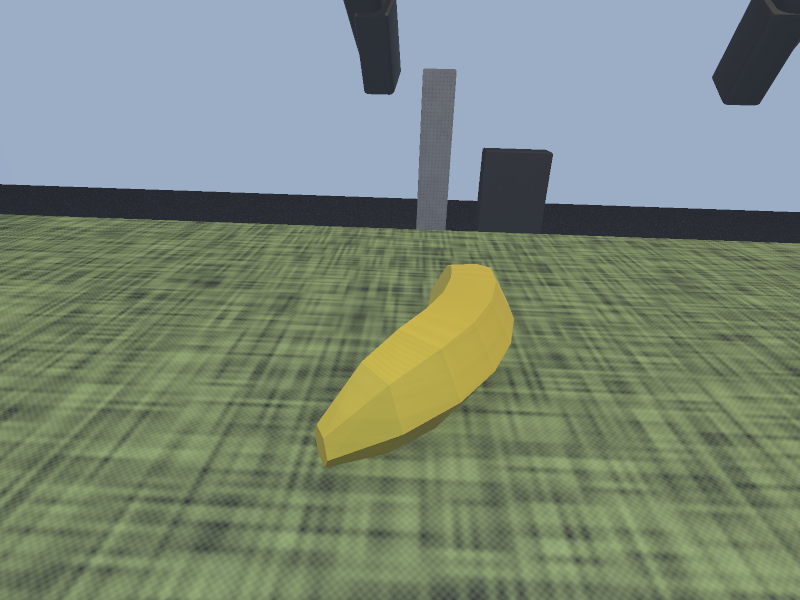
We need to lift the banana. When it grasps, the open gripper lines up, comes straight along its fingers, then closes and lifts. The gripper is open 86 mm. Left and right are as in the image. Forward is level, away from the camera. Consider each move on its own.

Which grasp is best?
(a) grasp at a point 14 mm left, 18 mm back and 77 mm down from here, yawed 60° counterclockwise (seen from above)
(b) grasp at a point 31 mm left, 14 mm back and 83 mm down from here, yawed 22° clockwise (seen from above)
(b)

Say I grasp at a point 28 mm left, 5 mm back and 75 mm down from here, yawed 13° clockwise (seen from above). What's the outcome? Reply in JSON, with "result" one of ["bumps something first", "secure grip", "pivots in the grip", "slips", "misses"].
{"result": "secure grip"}

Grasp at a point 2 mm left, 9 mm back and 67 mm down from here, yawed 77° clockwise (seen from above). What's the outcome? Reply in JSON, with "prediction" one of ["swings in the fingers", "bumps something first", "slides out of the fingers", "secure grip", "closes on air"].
{"prediction": "bumps something first"}

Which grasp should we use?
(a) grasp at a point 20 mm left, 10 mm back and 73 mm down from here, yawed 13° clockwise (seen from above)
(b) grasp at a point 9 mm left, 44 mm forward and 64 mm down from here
(a)

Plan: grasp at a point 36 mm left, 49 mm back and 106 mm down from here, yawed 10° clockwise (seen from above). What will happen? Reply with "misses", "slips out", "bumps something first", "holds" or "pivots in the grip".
bumps something first
